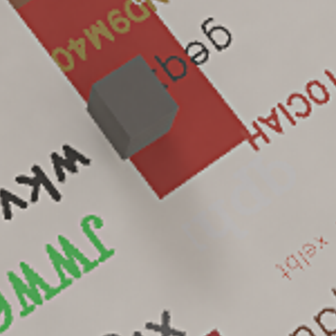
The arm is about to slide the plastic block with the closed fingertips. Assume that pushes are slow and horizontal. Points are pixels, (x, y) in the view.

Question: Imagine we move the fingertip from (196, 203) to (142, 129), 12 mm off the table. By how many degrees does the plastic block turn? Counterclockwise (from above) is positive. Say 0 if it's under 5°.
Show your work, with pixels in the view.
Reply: In the view, it goes mostly up.
The center of mass is at (131, 108). Projected to the push's height, it's at (130, 113).
The push's line passes through the center of mass.
Pushing up, through the center of mass, slides it with almost no turn.
Answer: 0
